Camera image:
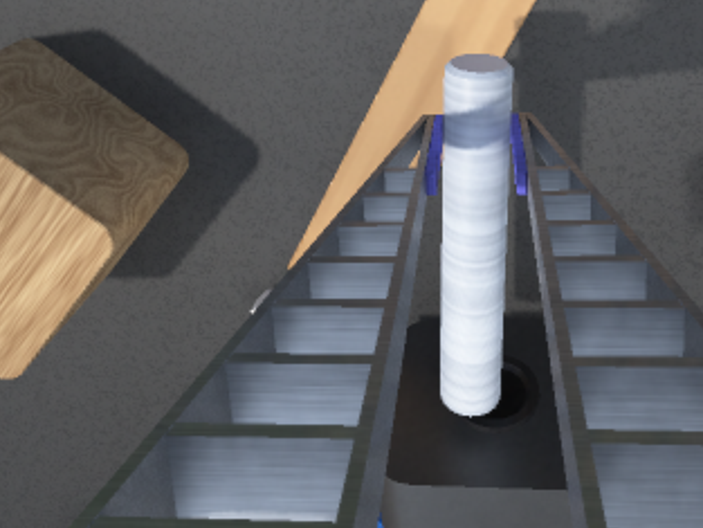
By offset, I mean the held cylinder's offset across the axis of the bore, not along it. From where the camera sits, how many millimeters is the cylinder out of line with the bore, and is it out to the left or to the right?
6.2 mm, to the left

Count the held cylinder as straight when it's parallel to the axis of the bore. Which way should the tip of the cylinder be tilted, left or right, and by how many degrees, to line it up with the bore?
Right, 6 degrees

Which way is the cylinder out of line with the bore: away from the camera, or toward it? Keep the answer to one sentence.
It is out of line toward the camera.

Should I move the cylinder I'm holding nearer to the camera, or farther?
I should move it farther.
